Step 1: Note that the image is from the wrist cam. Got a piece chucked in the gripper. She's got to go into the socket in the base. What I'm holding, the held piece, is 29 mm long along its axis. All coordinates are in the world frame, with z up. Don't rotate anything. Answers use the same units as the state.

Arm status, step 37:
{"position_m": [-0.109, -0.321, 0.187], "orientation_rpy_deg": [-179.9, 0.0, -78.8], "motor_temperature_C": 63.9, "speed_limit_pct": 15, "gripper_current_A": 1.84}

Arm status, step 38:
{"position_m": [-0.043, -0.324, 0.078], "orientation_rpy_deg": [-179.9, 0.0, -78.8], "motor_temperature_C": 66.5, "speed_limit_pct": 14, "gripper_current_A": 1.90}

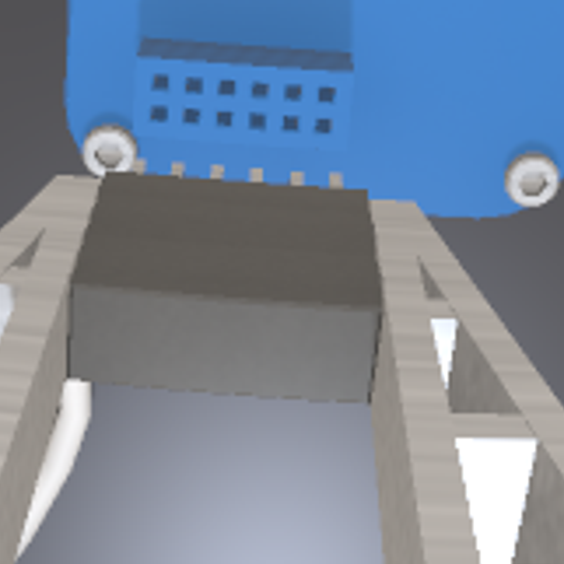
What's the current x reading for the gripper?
-0.043 m
